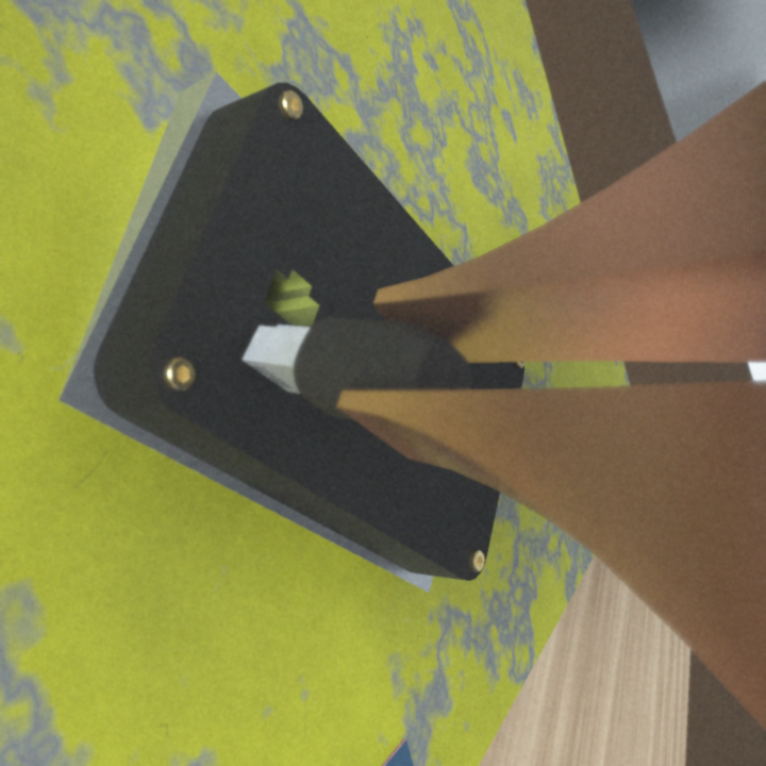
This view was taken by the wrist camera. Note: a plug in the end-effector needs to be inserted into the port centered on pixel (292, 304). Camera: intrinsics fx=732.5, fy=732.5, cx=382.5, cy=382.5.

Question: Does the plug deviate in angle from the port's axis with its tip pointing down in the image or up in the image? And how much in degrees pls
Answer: 7.9 degrees up
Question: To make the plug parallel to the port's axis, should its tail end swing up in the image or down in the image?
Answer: Up
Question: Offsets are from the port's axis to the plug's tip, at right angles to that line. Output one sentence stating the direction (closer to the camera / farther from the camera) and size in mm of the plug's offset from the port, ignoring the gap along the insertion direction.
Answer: The plug is 8.4 mm closer to the camera.
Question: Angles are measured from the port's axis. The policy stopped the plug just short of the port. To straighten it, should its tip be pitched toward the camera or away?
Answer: Its tip should be pitched toward the camera.
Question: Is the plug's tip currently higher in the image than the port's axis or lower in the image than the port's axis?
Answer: Lower
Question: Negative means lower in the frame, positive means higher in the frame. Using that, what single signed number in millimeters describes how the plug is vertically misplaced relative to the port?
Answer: -9.3 mm
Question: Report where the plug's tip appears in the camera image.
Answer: (272, 359)
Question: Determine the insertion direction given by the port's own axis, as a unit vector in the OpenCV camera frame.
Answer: [-0.78, 0.05, 0.62]
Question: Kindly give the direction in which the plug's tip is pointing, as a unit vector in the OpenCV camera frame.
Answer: [-0.72, -0.10, 0.68]
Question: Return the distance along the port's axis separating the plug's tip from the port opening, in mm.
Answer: 1.6
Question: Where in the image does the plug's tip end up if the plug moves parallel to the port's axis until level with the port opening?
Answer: (266, 359)
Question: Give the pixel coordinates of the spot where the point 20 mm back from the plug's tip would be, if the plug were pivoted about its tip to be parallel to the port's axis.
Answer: (360, 350)
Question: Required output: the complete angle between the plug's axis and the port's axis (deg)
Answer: 10.1
